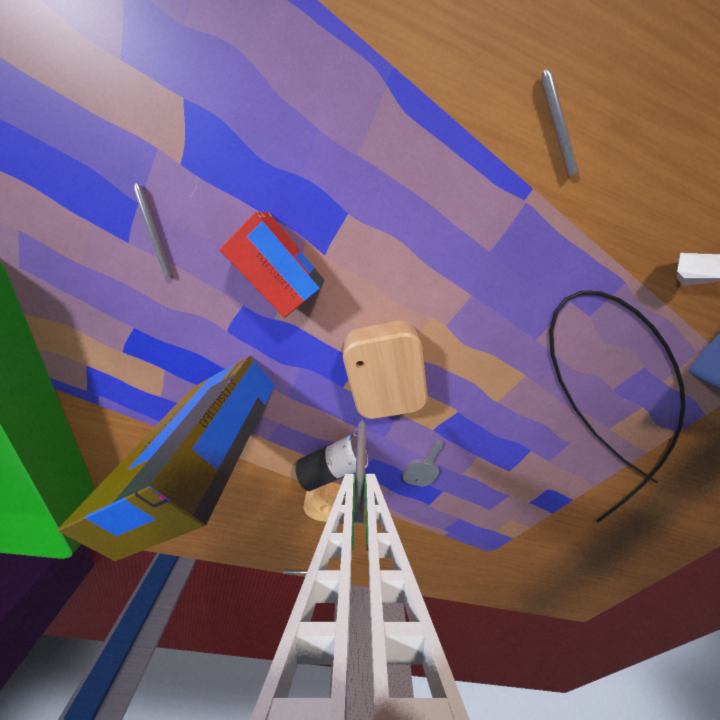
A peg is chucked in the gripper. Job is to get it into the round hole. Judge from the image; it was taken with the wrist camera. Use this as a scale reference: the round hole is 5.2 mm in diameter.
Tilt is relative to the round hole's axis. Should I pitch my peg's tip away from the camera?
Yes.
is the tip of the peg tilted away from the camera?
no
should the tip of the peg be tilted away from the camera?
yes
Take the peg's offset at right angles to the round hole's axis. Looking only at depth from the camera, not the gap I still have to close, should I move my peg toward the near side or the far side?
Toward the near side.
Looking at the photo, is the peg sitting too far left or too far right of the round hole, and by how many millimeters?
Too far right, 0.9 mm
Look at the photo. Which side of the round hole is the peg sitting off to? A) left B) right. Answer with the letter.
B
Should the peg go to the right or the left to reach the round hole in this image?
The left
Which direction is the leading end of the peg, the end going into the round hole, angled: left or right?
right
